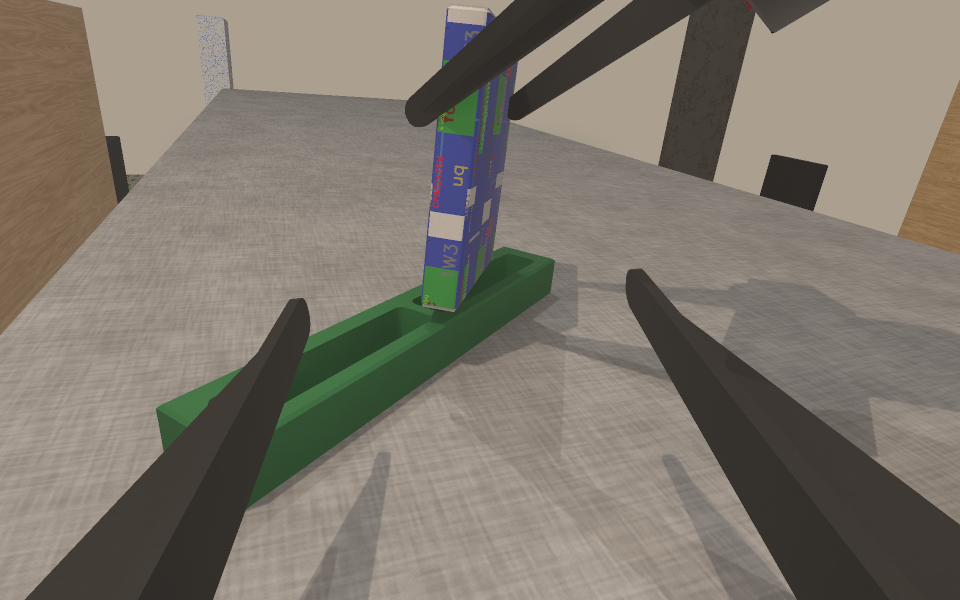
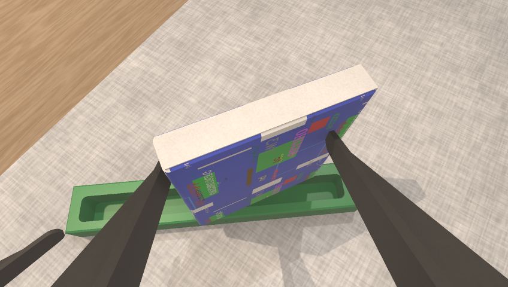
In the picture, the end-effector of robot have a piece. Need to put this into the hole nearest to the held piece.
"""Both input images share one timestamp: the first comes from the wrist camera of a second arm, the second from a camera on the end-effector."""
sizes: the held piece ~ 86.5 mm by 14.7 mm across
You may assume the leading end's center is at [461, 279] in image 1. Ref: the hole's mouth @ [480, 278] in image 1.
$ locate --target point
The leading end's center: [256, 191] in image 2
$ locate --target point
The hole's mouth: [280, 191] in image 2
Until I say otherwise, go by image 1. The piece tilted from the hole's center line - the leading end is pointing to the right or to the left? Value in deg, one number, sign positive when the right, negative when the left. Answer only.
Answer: -2

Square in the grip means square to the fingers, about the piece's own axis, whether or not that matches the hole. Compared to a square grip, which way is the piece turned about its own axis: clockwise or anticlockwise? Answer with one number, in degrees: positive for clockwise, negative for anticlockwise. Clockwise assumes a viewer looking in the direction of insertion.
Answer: -20

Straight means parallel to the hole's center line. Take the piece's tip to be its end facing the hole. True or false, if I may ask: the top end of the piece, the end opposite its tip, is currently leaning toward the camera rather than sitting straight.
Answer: False

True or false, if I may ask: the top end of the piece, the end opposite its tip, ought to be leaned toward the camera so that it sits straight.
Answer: True

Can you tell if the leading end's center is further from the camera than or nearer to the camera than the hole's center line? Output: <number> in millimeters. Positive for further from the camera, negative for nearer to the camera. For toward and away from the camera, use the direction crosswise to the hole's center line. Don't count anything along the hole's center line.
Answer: -14.3

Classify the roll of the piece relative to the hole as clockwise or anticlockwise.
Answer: Anticlockwise
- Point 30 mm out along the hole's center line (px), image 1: [485, 218]
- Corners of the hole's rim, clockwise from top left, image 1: [408, 301], [507, 253], [536, 260], [443, 313]
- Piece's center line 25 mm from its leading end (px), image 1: [467, 226]
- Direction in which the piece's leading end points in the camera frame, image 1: [-0.12, 0.94, 0.32]
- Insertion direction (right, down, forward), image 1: [-0.08, 0.92, 0.39]
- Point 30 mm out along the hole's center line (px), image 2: [282, 177]
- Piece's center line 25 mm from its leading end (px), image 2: [258, 179]
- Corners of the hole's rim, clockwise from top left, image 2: [216, 184], [340, 173], [345, 197], [216, 209]
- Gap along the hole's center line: 4.1 mm
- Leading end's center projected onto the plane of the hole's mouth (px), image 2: [256, 192]
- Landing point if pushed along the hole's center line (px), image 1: [461, 288]

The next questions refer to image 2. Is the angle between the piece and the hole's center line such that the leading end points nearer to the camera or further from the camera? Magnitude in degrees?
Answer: 1° nearer
